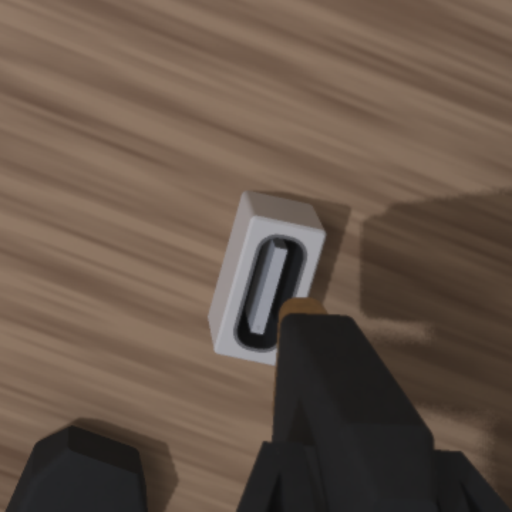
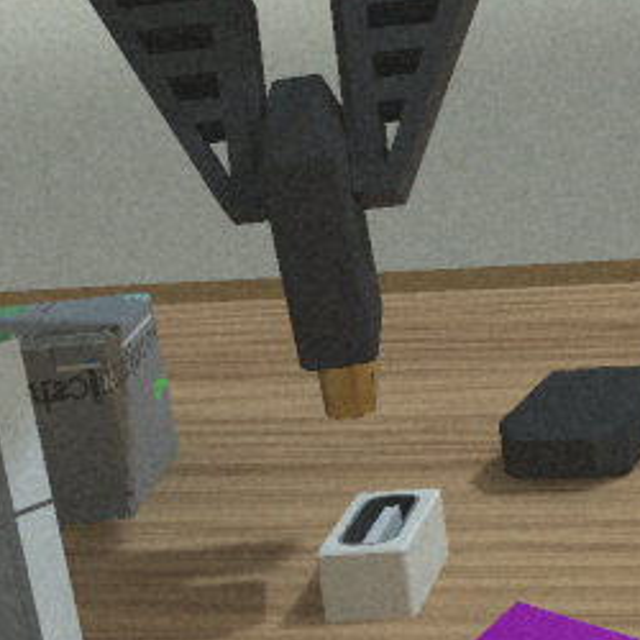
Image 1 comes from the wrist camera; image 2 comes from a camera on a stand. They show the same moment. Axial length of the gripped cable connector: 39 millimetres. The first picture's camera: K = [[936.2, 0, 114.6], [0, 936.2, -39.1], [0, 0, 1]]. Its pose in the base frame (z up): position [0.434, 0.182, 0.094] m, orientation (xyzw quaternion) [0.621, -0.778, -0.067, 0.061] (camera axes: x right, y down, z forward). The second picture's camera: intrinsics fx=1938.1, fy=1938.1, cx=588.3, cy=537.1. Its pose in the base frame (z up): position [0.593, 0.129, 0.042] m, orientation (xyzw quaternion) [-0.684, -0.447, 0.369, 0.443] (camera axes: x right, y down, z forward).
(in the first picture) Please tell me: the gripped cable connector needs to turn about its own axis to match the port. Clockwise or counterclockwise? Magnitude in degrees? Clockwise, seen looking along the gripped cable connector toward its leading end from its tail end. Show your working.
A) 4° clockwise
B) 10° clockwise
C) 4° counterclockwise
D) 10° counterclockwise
Across its leading end, its midline runs from [275, 361] to [321, 363]
Matched to the port, that would run from [275, 357] to [321, 367]
So it's rolled about 10° counterclockwise
Answer: B

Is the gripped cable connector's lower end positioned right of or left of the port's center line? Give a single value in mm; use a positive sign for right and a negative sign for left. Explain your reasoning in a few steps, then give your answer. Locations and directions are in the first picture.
Leading end at [298, 362], port at [269, 294]
Gap along the axis ≈ 17.6 mm
Pushed straight in, it lands at [275, 293]
Its miss has a component of 5.1 px right
Scale that way ≈ 6.51 px/mm
Offset = 5.1 / 6.51 = 0.8 mm
Answer: 0.8

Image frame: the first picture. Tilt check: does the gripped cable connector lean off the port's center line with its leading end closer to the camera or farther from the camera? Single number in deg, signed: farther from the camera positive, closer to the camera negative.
6

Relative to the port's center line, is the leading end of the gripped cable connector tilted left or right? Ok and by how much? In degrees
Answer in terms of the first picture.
4° left
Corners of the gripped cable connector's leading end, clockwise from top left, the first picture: [279, 295], [326, 297], [317, 428], [270, 426]
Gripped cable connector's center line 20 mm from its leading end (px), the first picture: [340, 446]
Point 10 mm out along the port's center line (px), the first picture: [282, 331]
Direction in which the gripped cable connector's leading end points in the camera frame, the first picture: [-0.05, -0.05, 1.00]
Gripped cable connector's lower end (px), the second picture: [353, 391]
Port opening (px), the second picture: [379, 519]
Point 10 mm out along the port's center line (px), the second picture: [368, 446]
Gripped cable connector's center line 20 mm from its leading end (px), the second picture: [324, 244]
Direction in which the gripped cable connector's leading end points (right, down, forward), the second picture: [0.13, 0.88, 0.46]
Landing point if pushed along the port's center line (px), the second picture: [373, 520]

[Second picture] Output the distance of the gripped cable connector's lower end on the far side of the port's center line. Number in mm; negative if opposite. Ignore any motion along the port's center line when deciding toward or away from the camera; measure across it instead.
-0.1
